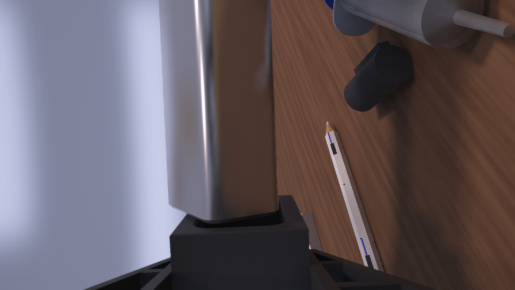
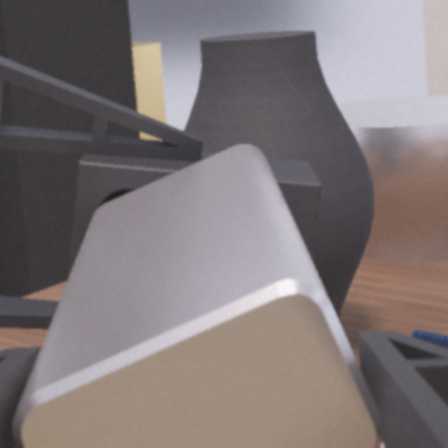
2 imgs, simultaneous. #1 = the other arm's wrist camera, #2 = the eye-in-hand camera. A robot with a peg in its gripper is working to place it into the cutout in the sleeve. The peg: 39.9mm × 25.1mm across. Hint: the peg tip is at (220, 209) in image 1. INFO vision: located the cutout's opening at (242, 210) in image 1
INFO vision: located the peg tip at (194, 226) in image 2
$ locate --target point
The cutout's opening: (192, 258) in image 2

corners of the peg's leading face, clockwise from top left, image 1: (169, 206), (226, 198), (279, 213), (211, 224)
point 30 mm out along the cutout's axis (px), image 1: (237, 120)
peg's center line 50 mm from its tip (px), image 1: (213, 57)
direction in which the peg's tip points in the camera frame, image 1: [0.04, 1.00, 0.03]
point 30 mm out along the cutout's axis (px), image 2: (191, 301)
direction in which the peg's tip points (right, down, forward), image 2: [-0.08, -0.11, 0.99]
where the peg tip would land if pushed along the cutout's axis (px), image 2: (194, 225)
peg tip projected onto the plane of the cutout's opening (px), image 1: (220, 212)
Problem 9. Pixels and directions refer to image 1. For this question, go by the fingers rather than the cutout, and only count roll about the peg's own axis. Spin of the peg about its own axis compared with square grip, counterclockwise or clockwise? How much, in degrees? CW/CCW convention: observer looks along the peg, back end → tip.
counterclockwise, 22°
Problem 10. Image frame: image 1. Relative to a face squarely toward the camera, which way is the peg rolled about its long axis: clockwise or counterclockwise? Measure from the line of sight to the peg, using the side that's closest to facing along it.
counterclockwise
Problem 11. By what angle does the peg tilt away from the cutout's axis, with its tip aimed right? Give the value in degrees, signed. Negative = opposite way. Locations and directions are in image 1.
-1
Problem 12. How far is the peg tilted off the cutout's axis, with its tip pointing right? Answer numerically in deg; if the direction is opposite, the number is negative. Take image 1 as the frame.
-1
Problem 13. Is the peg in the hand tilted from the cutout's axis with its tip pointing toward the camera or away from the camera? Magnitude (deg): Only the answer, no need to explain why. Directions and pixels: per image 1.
toward, 1°
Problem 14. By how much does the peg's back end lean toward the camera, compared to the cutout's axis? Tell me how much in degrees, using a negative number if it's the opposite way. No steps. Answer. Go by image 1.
-1
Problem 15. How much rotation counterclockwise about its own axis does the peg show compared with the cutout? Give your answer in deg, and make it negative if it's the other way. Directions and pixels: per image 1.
30
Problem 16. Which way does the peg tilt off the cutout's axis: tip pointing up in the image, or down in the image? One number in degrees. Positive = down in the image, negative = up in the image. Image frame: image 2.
-1
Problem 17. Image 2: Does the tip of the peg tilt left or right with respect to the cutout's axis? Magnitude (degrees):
left, 1°
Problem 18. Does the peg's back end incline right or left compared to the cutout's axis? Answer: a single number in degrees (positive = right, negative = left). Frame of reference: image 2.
1
